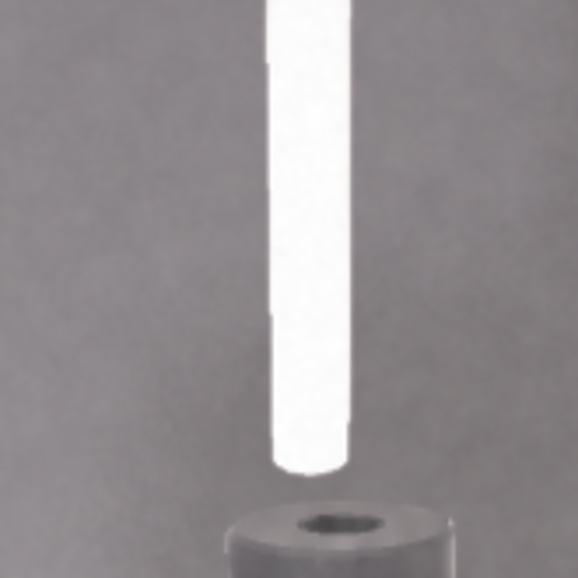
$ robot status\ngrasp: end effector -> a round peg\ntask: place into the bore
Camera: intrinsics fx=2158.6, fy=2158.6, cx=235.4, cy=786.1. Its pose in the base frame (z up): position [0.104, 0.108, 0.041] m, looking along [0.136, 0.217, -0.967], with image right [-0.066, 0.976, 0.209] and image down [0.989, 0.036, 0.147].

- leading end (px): (310,461)
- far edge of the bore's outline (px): (340,514)
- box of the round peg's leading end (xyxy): [274, 448, 347, 475]
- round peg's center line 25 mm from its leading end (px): (308,14)
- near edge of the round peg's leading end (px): (310,476)
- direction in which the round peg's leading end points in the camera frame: [0.02, 0.86, 0.51]
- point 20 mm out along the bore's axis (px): (338,167)
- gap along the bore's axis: 3.4 mm
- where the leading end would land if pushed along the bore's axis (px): (311,519)

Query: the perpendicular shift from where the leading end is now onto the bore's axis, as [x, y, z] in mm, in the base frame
[0.1, 1.4, 1.7]

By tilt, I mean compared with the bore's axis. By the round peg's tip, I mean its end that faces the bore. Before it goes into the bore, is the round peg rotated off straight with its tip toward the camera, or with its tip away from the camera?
It's rotated with its tip away from the camera.

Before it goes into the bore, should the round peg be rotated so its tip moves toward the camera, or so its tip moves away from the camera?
It should be rotated so its tip moves toward the camera.

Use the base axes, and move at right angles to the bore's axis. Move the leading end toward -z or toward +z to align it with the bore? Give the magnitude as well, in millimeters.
+z, 1.7 mm

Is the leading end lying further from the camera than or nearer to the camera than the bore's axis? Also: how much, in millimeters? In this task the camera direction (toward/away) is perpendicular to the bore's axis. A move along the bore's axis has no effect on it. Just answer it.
further, 1.3 mm

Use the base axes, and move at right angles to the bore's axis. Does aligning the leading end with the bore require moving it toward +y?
yes
